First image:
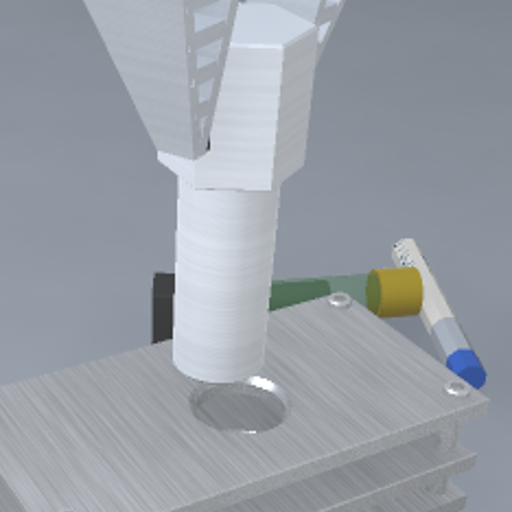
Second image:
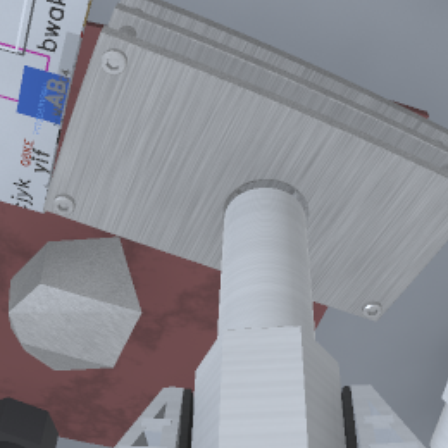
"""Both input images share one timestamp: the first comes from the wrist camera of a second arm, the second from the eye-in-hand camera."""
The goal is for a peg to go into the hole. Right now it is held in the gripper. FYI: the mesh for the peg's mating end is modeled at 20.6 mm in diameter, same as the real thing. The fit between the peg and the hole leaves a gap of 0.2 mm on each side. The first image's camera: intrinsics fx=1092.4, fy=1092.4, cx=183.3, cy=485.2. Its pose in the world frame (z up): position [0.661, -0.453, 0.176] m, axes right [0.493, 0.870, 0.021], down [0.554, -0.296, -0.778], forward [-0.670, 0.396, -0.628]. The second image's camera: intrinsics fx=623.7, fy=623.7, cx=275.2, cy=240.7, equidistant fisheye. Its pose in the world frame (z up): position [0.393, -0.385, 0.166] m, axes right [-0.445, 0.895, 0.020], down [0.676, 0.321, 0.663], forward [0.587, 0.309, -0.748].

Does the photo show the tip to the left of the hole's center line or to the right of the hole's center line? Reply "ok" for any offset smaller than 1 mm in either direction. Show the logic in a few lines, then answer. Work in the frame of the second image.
Tip at (264, 214), hole at (265, 214)
Gap along the axis ≈ 8.1 mm
Pushed straight in, it lands at (264, 195)
Its miss has a component of 1.1 px to the left
Scale that way ≈ 3.71 px/mm
Offset = 1.1 / 3.71 = 0.3 mm
So: ok
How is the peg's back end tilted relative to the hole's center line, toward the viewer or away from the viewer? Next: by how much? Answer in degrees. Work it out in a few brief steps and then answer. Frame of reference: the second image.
If it were straight, the peg would be seen about 39° from end-on
It's seen about 40° from end-on
Its back end leans 40 - 39 = 1° away from the viewer, so its tip points toward the viewer
So: away, 1°
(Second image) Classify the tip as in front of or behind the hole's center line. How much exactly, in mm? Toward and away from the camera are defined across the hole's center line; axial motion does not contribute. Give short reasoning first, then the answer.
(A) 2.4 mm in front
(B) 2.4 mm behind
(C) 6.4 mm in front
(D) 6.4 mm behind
The second image: tip at (264, 214), hole at (265, 214)
The first image: tip at (217, 365), hole at (240, 403)
Let g be the gap along the axis, d the offset away from the second image's camera, and s the offset to the right in the second image
s ≈ -0.3 mm
In the second image it looks 0.1 mm out along the axis: 0.63 g + 0.78 d = 0.1
In the first image it looks 8.3 mm out along the axis: 0.82 g - 0.28 d + 0.49 s = 8.3
Solving: g = 8.1 mm, d = -6.4 mm
So: C
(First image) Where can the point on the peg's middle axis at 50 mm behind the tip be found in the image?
(231, 151)
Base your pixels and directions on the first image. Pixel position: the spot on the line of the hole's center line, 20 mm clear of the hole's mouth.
(245, 327)
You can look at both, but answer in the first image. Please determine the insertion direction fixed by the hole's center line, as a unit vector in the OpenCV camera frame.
[-0.02, 0.78, 0.63]
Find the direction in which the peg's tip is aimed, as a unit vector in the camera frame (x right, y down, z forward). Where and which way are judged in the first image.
[-0.04, 0.77, 0.64]
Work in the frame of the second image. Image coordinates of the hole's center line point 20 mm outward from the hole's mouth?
(266, 264)
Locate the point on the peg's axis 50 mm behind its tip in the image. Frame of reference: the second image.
(266, 375)
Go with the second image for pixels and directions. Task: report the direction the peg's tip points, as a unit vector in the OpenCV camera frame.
[-0.02, -0.68, 0.74]
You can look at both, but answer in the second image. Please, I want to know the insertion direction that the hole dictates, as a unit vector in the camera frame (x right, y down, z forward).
[-0.02, -0.66, 0.75]
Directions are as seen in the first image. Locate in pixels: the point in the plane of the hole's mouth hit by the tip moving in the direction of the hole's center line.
(216, 394)
